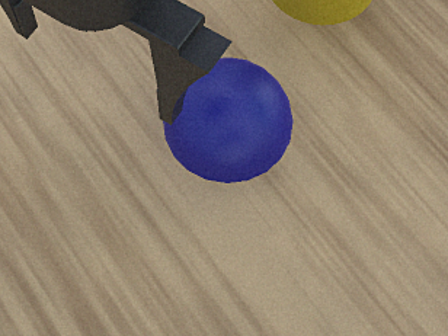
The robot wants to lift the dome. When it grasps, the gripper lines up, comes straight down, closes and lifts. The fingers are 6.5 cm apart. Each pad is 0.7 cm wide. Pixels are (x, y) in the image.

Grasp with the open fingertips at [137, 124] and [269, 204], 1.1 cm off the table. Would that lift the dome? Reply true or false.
false
